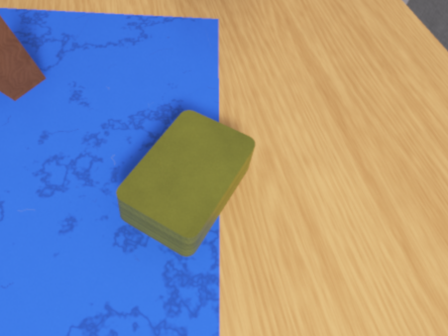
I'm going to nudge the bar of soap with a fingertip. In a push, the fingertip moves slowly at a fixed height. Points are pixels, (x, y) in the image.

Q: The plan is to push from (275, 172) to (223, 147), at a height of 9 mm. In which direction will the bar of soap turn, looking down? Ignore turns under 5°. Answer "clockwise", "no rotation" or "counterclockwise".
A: counterclockwise
